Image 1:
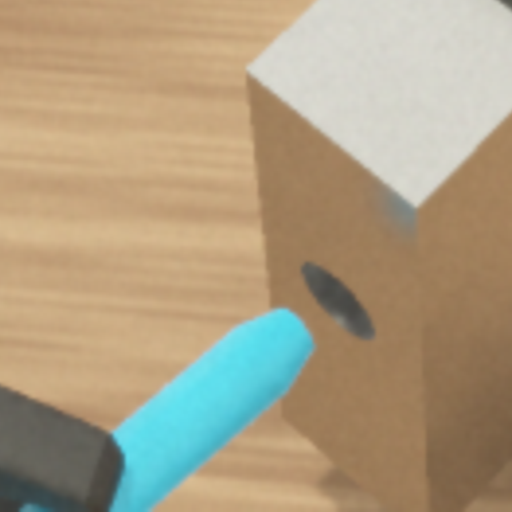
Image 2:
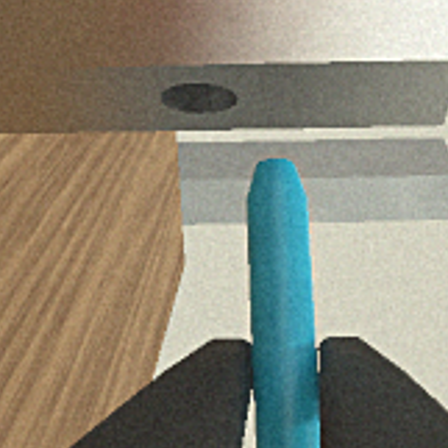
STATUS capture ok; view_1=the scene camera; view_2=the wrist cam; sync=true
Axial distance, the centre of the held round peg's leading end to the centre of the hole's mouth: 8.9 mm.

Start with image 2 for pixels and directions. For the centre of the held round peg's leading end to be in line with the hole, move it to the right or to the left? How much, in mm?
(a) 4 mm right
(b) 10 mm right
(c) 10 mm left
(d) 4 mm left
c
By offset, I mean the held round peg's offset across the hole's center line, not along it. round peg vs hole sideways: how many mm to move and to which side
10 mm, left
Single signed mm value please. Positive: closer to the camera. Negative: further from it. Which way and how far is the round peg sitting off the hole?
-2
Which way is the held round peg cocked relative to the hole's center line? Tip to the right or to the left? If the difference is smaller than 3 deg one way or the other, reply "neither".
neither
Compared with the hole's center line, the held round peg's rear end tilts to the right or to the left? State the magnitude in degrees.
2 deg right
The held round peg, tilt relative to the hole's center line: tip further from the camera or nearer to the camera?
Further
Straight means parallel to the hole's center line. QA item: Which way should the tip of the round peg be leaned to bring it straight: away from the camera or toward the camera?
The tip should be leaned 4° toward the camera.
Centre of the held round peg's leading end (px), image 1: (296, 329)
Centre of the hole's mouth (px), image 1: (337, 301)
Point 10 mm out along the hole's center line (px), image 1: (273, 366)
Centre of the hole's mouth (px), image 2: (198, 98)
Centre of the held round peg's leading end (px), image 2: (274, 166)
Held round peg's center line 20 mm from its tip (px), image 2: (282, 310)
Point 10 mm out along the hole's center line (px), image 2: (196, 168)
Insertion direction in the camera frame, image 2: [-0.01, -0.93, 0.38]
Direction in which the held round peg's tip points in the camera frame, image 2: [-0.05, -0.90, 0.44]
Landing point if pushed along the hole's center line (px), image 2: (274, 105)
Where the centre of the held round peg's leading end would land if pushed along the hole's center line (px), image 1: (354, 271)
